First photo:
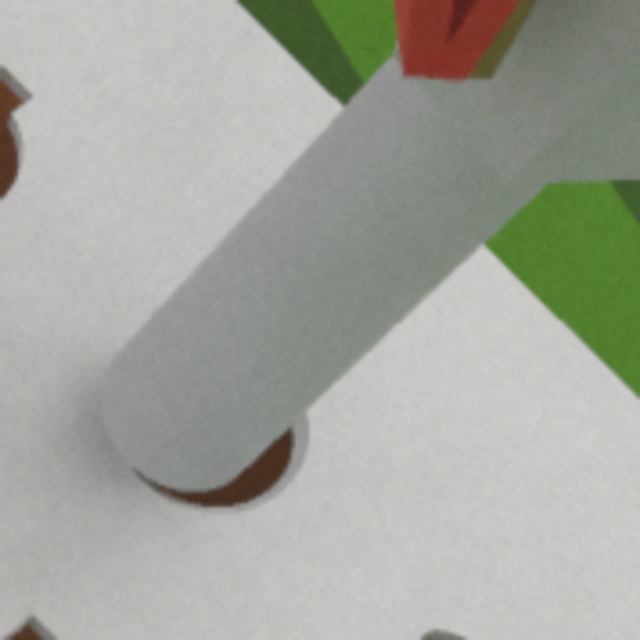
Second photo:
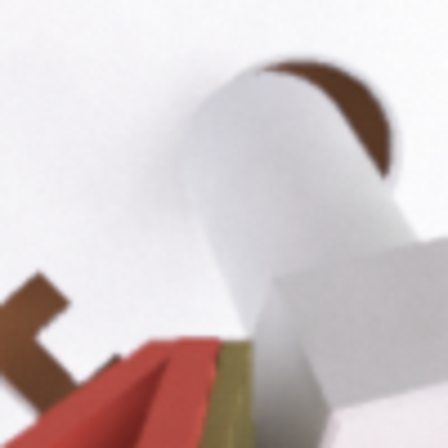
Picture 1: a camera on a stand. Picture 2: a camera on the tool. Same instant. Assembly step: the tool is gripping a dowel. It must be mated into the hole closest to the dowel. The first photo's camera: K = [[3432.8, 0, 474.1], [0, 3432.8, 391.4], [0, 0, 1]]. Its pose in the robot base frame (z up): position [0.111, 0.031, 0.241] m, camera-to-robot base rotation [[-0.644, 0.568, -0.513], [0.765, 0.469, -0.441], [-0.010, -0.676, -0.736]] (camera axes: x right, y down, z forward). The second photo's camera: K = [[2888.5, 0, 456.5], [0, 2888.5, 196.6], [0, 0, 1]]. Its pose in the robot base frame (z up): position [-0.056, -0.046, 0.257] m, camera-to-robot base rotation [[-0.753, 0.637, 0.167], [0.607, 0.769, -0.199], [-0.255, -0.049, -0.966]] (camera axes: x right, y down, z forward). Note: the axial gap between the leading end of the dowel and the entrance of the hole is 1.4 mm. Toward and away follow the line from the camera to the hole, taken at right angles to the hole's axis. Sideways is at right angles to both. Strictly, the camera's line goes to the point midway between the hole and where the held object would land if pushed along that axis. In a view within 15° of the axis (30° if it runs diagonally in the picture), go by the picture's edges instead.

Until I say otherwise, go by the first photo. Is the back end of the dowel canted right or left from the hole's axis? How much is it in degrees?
Right, 10 degrees
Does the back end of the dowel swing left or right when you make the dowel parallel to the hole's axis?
Left
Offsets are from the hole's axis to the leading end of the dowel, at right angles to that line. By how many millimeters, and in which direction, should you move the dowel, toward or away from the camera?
1 mm away from the camera
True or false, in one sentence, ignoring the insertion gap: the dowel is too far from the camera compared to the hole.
False, it is not too far from the camera.
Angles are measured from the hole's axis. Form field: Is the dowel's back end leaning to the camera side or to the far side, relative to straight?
The back end leans 5° to the far side.
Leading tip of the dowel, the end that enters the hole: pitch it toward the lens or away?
Away
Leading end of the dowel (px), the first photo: (179, 412)
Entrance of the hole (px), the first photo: (211, 420)
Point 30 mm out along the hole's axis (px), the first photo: (309, 238)
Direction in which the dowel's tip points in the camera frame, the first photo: [-0.47, 0.41, 0.78]
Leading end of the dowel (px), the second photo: (265, 155)
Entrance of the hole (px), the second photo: (303, 150)
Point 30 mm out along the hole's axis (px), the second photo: (283, 258)
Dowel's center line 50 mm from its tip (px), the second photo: (372, 363)
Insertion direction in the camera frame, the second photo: [-0.01, -0.26, 0.97]
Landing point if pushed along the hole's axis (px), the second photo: (266, 151)
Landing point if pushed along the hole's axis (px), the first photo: (175, 420)
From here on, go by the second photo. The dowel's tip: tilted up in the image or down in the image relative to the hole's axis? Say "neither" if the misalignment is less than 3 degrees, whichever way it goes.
neither
